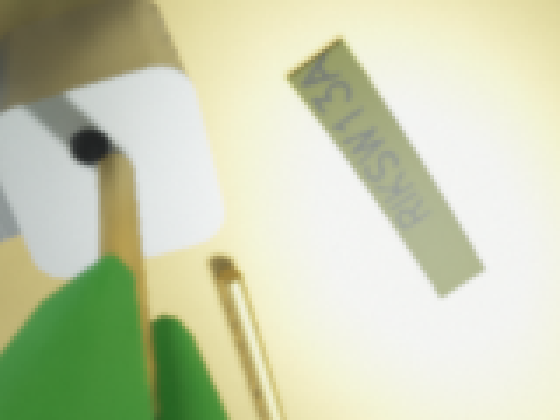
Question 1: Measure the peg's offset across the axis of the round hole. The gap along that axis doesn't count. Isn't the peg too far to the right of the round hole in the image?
Yes
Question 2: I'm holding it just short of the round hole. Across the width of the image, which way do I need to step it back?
To the left.
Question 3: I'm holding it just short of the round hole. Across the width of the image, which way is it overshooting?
To the right.
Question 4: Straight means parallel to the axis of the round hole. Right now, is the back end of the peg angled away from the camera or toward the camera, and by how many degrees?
Toward the camera, 5 degrees
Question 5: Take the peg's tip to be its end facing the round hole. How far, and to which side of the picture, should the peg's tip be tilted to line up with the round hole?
3° to the left
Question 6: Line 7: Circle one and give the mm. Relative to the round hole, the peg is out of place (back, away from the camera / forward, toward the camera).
Back, away from the camera, 4.8 mm
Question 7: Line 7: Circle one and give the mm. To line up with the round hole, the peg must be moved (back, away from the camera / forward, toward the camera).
Forward, toward the camera, 4.8 mm
